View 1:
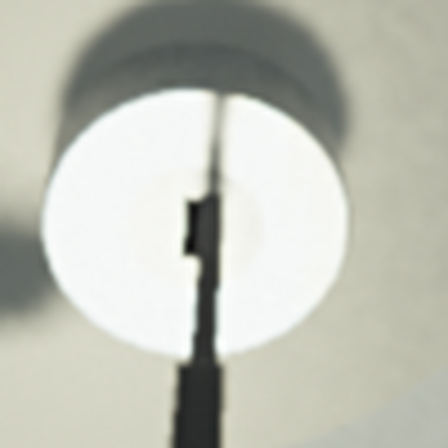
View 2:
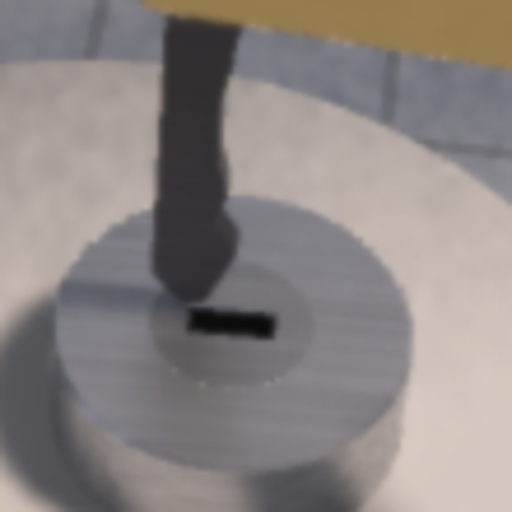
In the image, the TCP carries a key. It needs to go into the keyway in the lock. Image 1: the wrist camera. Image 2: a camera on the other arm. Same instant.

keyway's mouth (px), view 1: [195, 228]
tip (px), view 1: [213, 207]
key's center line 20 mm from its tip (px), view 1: [205, 340]
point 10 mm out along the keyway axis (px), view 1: [196, 289]
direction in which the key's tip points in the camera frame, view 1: [0.10, -0.41, 0.91]
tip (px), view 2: [192, 290]
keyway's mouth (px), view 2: [231, 323]
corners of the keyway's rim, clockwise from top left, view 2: [189, 306], [277, 314], [274, 341], [186, 332]
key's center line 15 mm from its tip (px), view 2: [203, 157]
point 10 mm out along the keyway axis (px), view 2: [238, 233]
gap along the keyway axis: 1.7 mm
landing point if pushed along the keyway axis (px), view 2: [192, 305]
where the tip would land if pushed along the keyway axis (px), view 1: [213, 198]
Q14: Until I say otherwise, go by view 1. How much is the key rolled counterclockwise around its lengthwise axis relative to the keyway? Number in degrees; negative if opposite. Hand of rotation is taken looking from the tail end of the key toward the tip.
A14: 0.1
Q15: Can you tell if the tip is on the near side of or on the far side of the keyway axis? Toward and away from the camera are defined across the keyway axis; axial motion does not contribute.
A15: near side
